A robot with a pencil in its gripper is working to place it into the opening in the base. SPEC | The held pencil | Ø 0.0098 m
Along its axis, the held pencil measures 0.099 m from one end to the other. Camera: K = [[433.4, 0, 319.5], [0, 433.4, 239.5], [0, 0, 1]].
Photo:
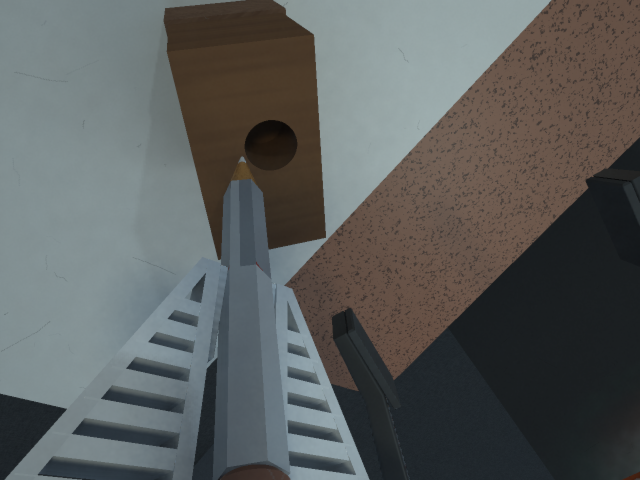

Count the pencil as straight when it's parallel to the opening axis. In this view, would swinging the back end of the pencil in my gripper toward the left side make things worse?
Yes
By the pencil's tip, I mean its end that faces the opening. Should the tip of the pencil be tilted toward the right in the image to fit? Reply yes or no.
no
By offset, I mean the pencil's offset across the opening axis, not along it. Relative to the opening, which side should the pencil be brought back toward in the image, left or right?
Right
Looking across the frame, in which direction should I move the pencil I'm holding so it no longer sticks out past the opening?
To the right.
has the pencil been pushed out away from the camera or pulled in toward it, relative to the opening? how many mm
pulled in toward the camera, 4 mm
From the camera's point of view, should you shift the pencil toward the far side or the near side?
The far side
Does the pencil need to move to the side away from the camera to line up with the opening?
Yes
